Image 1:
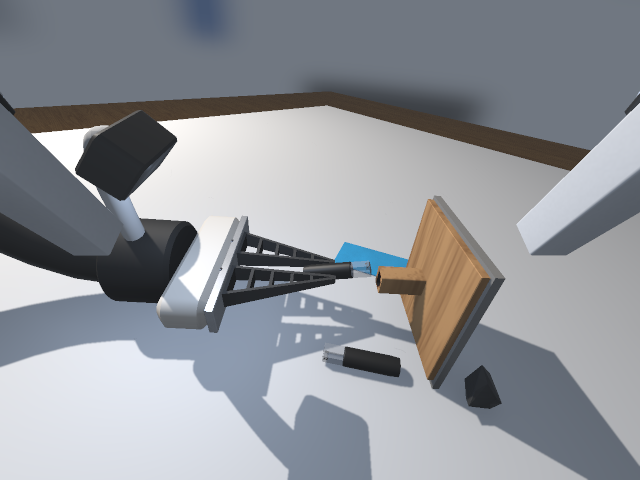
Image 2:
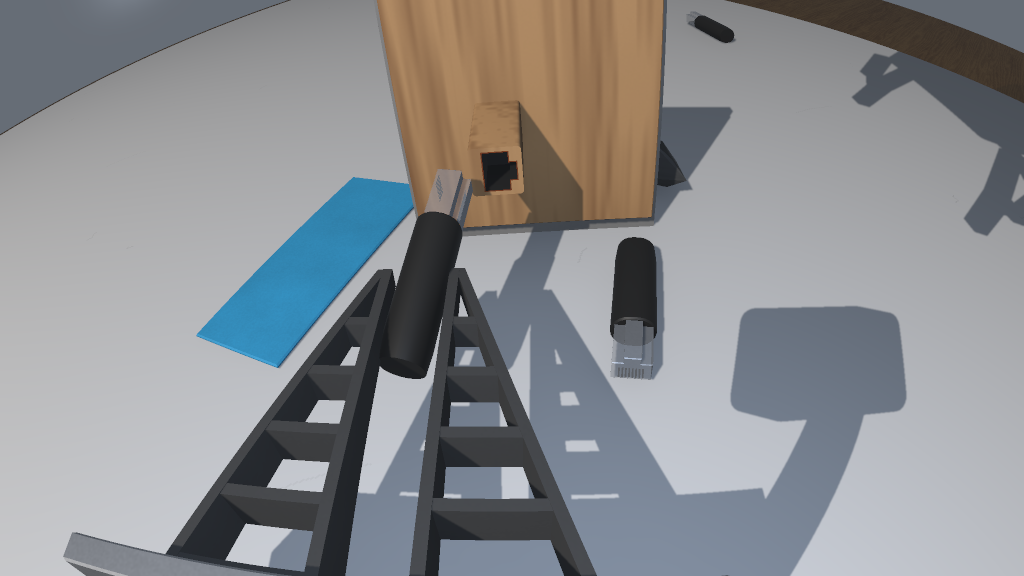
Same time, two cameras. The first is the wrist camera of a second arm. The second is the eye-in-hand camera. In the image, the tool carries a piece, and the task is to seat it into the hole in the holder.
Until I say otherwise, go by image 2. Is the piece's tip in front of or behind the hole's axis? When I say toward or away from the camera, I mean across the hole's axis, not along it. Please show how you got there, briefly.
Image 2: leading end at (452, 182), hole at (496, 171)
Image 1: leading end at (370, 268), hole at (378, 279)
Let g be the gap along the axis, d the offset away from image 2's camera, and s the offset to the right in image 2
s ≈ -11.7 mm
In image 2 it looks 3.6 mm out along the axis: 0.5 g + 0.86 d + 0.06 s = 3.6
In image 1 it looks 6.5 mm out along the axis: 0.97 g + 0.2 d - 0.15 s = 6.5
Solving: g = 4.4 mm, d = 2.5 mm
Answer: behind
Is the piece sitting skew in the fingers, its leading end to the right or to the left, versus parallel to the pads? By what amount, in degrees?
10 deg right
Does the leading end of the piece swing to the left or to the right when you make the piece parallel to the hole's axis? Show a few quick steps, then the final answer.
Leading end at (452, 182)
50 mm back along its center line: (406, 348)
If it were straight, that would be at (432, 308)
The difference has a component of 26.5 px to the left
At about 4.51 px/mm, that's 26.5 / 4.51 = 5.9 mm
Its rear end leans asin(5.9 / 50) = 7° that way, so its leading end points to the right
Answer: left
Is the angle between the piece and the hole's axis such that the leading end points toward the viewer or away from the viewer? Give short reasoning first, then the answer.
Leading end at (452, 182)
50 mm back along its center line: (406, 348)
If it were straight, that would be at (432, 308)
The difference has a component of 54.6 px away from the viewer
At about 3.13 px/mm, that's 54.6 / 3.13 = 17.4 mm
Its rear end leans asin(17.4 / 50) = 20° that way, so its leading end points toward the viewer
Answer: toward
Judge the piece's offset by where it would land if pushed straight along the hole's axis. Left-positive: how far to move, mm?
-11.7 mm
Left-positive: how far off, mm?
11.7 mm
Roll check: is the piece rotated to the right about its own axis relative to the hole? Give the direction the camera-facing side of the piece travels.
yes
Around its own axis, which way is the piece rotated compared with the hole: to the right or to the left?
right
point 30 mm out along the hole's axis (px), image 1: (339, 277)
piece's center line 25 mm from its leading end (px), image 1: (339, 270)
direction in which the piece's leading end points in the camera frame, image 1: [0.95, -0.10, -0.30]
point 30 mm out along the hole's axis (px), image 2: (493, 234)
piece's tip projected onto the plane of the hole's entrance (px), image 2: (454, 174)
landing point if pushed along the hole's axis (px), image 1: (376, 269)
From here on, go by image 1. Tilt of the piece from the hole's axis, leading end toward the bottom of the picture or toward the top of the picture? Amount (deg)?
7 deg up
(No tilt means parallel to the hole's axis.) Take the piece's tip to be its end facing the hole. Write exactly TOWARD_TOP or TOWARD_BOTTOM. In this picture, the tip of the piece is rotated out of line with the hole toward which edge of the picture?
TOWARD_TOP
